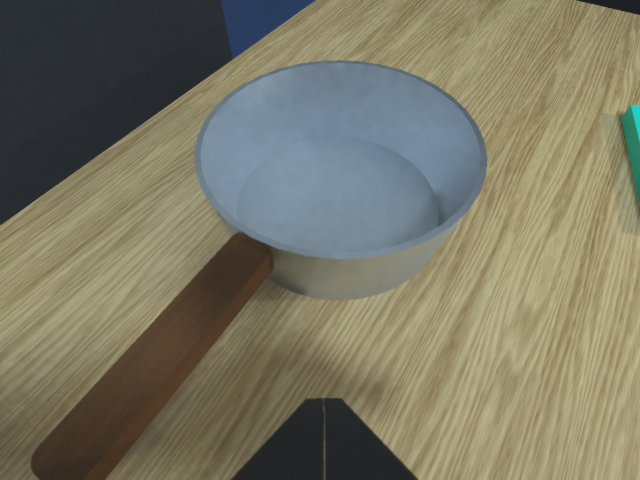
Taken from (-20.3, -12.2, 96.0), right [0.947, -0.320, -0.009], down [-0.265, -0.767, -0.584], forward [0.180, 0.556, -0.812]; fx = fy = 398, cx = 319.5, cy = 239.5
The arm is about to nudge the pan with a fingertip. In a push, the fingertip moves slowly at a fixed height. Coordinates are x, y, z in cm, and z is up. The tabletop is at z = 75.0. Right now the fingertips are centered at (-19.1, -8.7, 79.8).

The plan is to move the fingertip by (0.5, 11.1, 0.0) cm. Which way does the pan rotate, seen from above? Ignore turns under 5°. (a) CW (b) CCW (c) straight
a

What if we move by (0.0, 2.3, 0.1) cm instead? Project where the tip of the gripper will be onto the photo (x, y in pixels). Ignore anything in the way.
(306, 353)

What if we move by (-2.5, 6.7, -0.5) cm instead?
(227, 288)

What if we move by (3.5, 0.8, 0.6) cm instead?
(399, 355)

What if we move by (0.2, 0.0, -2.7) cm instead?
(329, 421)

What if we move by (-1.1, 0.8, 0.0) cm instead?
(289, 397)

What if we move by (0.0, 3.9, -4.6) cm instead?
(300, 356)

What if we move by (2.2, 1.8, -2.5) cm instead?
(355, 367)

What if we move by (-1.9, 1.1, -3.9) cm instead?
(278, 418)
